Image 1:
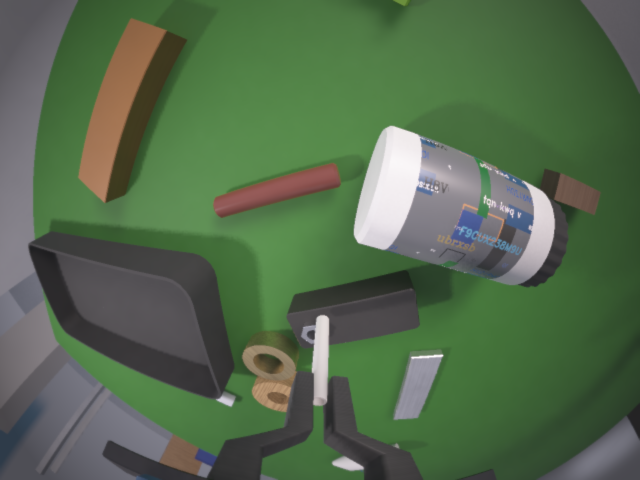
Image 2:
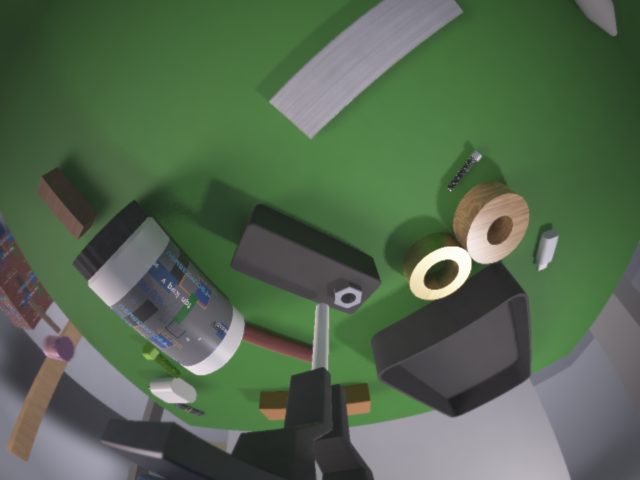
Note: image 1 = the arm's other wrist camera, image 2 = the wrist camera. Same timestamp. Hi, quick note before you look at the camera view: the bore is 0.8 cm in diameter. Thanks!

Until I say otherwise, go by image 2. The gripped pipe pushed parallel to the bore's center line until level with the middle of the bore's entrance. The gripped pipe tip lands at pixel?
(322, 305)
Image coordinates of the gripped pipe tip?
(322, 307)
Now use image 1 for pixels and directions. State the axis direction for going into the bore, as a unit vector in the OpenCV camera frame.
[0.12, -0.39, 0.91]
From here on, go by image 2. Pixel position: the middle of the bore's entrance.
(348, 298)
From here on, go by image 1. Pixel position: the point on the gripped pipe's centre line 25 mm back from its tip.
(320, 352)
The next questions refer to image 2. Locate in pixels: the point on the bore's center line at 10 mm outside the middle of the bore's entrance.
(350, 312)
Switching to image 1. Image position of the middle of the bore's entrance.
(313, 335)
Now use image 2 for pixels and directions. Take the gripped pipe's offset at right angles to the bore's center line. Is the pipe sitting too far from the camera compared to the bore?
Yes
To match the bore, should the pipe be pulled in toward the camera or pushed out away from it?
Pulled in
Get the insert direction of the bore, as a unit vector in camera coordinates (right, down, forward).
[-0.04, -0.55, 0.84]
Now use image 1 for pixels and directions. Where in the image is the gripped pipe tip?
(322, 320)
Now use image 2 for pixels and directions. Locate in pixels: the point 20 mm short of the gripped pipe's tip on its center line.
(321, 338)
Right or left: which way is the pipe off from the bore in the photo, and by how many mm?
Left, 14 mm
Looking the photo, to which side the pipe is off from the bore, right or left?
Left
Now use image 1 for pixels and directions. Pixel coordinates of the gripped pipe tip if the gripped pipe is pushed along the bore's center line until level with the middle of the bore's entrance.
(323, 318)
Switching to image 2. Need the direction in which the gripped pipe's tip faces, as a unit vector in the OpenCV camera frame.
[0.04, -0.52, 0.85]
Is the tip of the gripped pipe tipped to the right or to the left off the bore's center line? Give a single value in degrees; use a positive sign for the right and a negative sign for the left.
4.3
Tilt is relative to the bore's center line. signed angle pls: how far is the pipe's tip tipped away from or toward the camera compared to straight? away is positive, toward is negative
+2.1°
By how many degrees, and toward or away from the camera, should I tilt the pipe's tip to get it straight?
2.1 degrees, toward the camera.
